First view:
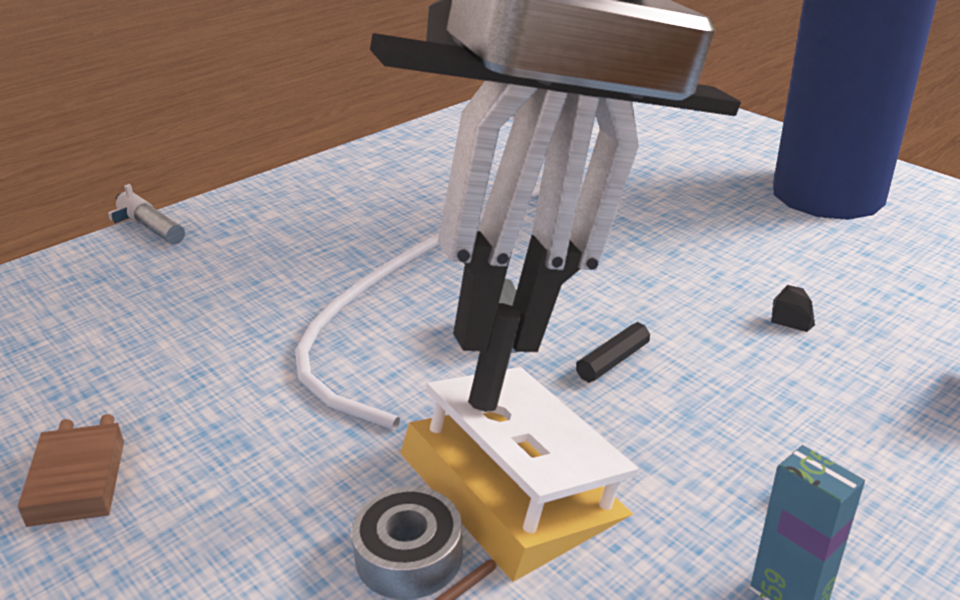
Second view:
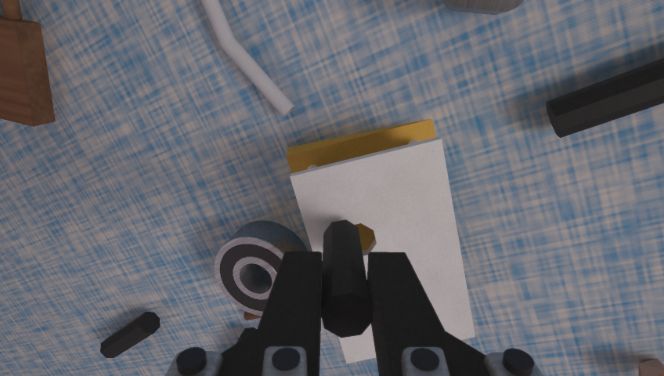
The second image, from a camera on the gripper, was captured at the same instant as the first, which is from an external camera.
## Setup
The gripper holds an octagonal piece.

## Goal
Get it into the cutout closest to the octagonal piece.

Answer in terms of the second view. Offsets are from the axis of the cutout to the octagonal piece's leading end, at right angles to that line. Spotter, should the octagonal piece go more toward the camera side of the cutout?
No
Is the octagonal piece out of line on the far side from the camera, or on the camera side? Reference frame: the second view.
On the camera side, 3.5 mm.
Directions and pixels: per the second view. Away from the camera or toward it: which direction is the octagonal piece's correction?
Away from the camera.
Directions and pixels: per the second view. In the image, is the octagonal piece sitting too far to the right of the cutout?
No
